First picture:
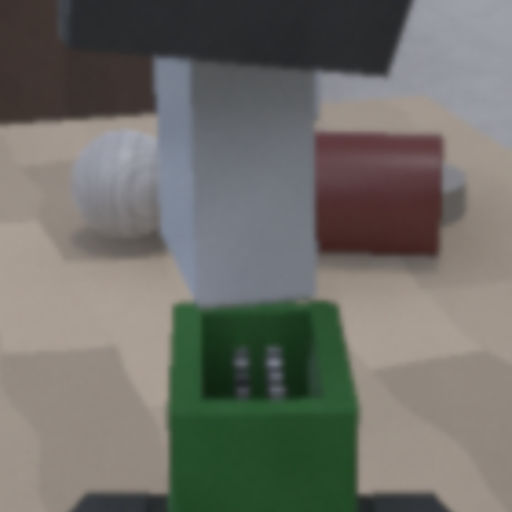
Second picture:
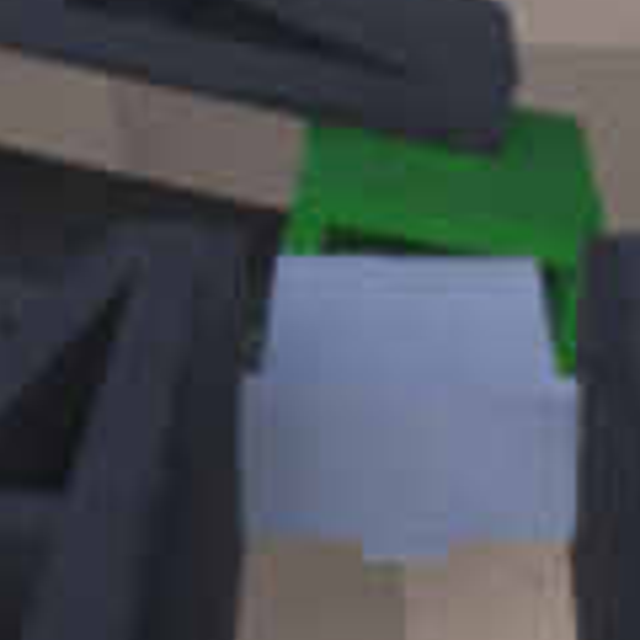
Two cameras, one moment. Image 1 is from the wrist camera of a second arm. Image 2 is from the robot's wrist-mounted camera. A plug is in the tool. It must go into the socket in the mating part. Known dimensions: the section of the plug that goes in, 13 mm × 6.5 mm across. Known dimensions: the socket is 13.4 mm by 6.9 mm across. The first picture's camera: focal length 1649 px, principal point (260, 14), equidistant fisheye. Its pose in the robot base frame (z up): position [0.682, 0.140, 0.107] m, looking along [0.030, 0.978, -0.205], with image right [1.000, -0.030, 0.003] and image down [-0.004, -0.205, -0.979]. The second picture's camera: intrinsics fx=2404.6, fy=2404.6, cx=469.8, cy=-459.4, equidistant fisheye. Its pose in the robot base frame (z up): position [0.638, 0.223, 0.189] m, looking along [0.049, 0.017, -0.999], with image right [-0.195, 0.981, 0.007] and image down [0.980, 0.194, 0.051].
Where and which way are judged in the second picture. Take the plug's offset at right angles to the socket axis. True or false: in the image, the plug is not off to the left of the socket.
False
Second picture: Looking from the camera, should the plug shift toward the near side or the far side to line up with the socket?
Far side
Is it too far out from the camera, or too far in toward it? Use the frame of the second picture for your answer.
Too far in toward the camera, 1.8 mm.
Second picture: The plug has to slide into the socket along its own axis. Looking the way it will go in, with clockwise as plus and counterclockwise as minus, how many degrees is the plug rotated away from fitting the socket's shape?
-10.0°
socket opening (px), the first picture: (259, 353)
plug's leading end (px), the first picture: (233, 267)
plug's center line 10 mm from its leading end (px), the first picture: (230, 97)
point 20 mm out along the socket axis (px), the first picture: (259, 24)
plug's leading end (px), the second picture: (406, 315)
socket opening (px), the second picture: (438, 305)
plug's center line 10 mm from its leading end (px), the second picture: (407, 388)
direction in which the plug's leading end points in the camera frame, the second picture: [-0.03, -0.04, 1.00]
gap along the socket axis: 6.2 mm
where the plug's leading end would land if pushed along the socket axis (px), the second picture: (407, 273)
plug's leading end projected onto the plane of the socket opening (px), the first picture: (234, 366)
